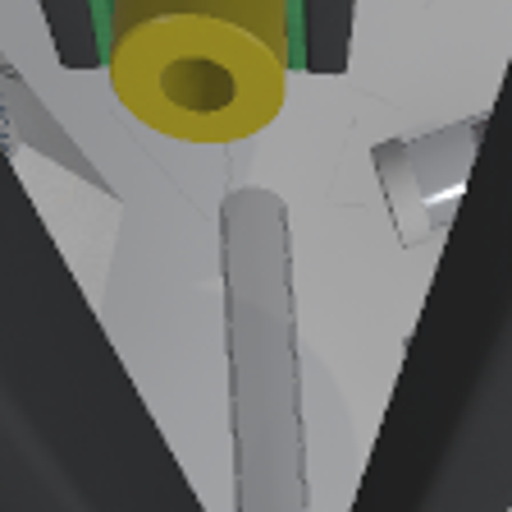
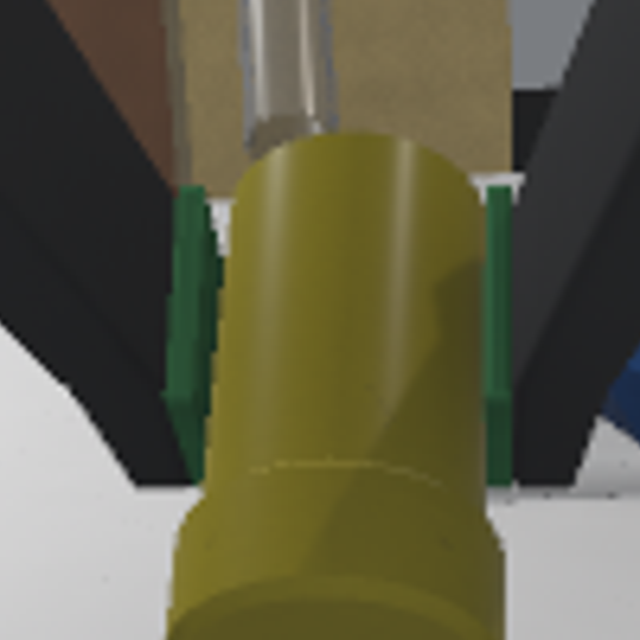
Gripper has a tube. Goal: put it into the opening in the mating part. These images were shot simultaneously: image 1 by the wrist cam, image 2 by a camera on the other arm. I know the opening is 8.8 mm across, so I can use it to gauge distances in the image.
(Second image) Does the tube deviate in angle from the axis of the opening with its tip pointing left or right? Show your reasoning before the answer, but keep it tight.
Tip at (292, 145)
10 mm back along its center line: (287, 61)
If it were straight, that would be at (298, 61)
The difference has a component of 11.3 px left
At about 11.66 px/mm, that's 11.3 / 11.66 = 1.0 mm
Its back end leans asin(1.0 / 10) = 6° that way, so its tip points right
Final answer: Right
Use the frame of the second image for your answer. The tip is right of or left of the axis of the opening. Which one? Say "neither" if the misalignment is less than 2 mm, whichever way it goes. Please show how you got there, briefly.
Tip at (292, 145), opening at (359, 219)
Gap along the axis ≈ 12.8 mm
Pushed straight in, it lands at (282, 261)
Its miss has a component of 74.0 px left
Scale that way ≈ 12.62 px/mm
Offset = 74.0 / 12.62 = 5.9 mm
Final answer: Left
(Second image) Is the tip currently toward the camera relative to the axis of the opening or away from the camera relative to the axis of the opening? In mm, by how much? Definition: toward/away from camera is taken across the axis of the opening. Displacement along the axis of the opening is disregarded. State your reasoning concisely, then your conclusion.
The second image: tip at (292, 145), opening at (359, 219)
The first image: tip at (253, 210), opening at (198, 85)
Let g be the gap along the axis, d the offset away from the second image's camera, and s the offset to the right in the second image
s ≈ -5.9 mm
In the second image it looks 5.7 mm out along the axis: 0.74 g - 0.67 d - 0.02 s = 5.7
In the first image it looks 12.2 mm out along the axis: 0.76 g + 0.62 d + 0.18 s = 12.2
Solving: g = 12.8 mm, d = 5.8 mm
Final answer: Away, 5.8 mm
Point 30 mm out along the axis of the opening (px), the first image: (184, 314)
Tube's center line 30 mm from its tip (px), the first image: (268, 443)
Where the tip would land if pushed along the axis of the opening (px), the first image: (257, 117)
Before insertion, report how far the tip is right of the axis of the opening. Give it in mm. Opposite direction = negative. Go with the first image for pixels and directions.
7.1
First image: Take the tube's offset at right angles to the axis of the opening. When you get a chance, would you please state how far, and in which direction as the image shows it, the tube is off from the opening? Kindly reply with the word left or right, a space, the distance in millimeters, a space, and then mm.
right 7.1 mm
